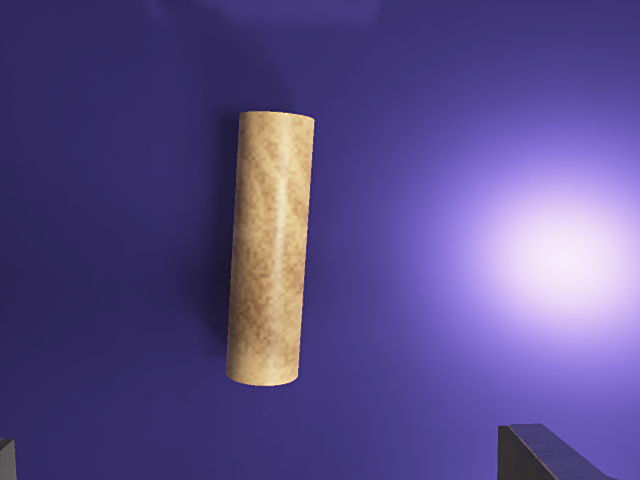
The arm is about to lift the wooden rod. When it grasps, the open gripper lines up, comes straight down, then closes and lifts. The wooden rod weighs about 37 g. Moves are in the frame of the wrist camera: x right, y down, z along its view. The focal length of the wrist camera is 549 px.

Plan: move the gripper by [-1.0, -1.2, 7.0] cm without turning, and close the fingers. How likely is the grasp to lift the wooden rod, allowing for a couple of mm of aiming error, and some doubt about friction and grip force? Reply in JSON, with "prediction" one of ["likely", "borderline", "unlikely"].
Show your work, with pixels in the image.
Open fingertips: [100, 356] and [406, 350]
Their height above the table: 3.4 cm
Way in: clear.
Between the pads: nothing. They close 0.6 cm short of it.
Answer: {"prediction": "unlikely"}
